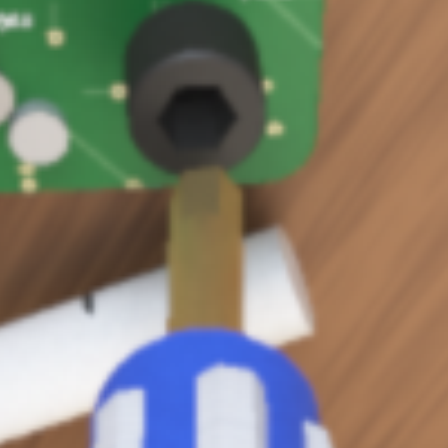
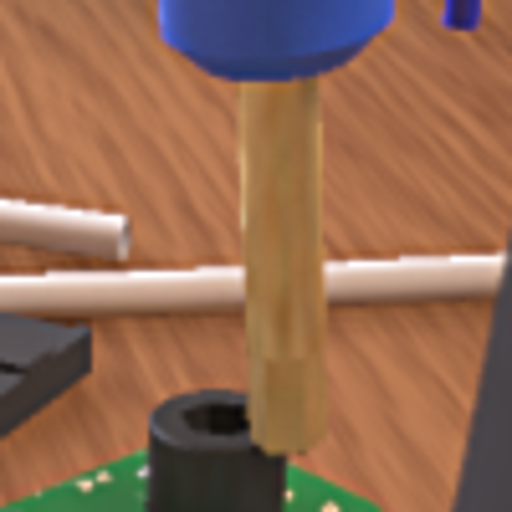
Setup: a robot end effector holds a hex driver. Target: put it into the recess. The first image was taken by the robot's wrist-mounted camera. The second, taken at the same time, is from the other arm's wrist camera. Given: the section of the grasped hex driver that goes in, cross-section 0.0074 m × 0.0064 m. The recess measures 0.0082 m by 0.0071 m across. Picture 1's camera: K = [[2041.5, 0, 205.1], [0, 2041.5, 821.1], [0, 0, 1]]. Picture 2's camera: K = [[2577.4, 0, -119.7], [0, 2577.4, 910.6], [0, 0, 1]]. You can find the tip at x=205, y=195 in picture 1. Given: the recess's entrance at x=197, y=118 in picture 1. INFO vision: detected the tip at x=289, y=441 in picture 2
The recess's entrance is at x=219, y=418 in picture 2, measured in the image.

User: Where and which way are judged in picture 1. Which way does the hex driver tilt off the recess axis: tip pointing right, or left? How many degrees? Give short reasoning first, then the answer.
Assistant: Tip at x=205, y=195
30 mm back along its center line: x=205, y=362
If it were straight, that would be at x=227, y=383
The difference has a component of 18.8 px left
At about 10.85 px/mm, that's 18.8 / 10.85 = 1.7 mm
Its tail end leans asin(1.7 / 30) = 3° that way, so its tip points right
Final answer: Right, 3 deg
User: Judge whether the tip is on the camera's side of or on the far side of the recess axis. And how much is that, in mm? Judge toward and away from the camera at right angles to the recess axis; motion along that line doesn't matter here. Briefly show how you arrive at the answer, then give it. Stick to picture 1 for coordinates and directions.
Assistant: Picture 1: tip at x=205, y=195, recess at x=197, y=118
Picture 2: tip at x=289, y=441, recess at x=219, y=418
Let g be the gap along the axis, d the offset away from picture 1's camera, and s the offset to the right in picture 1
s ≈ 0.0 mm
In picture 1 it looks 7.4 mm out along the axis: 0.53 g + 0.85 d = 7.4
In picture 2 it looks -1.9 mm out along the axis: 0.9 g - 0.26 d + 0.34 s = -1.9
Solving: g = 0.3 mm, d = 8.5 mm
Final answer: Far side, 8.5 mm
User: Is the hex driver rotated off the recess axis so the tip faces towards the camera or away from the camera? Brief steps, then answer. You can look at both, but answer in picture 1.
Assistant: If it were straight, the hex driver would be seen about 34° from end-on
It's seen about 29° from end-on
Its tail end leans 34 - 29 = 5° towards the camera, so its tip points away from the camera
Final answer: Away
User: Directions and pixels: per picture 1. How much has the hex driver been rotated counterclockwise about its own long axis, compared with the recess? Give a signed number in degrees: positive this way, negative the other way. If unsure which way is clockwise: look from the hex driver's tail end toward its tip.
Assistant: 10
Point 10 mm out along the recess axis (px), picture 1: x=204, y=176
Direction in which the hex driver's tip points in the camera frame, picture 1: [0.00, -0.72, 0.69]
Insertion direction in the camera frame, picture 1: [-0.07, -0.77, 0.63]
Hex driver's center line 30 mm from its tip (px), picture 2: x=279, y=134
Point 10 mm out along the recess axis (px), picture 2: x=226, y=322
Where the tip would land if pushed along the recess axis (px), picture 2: x=288, y=445
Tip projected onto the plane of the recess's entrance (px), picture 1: x=205, y=192
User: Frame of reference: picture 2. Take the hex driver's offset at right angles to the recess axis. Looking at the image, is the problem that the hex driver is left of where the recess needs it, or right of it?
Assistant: It's right of it.
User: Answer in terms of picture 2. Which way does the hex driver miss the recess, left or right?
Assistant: right
